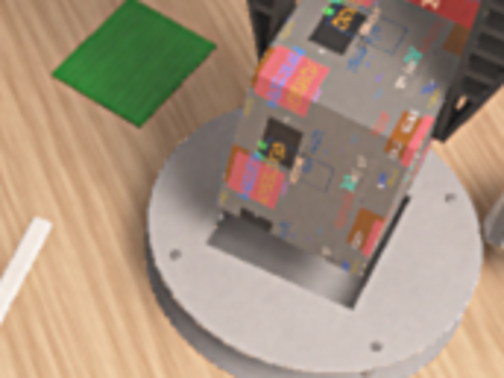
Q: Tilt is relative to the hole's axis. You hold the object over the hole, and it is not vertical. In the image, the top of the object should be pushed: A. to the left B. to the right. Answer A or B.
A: A
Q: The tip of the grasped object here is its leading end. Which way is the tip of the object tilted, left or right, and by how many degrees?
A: Left, 3 degrees
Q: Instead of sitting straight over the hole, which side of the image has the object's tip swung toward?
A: Left
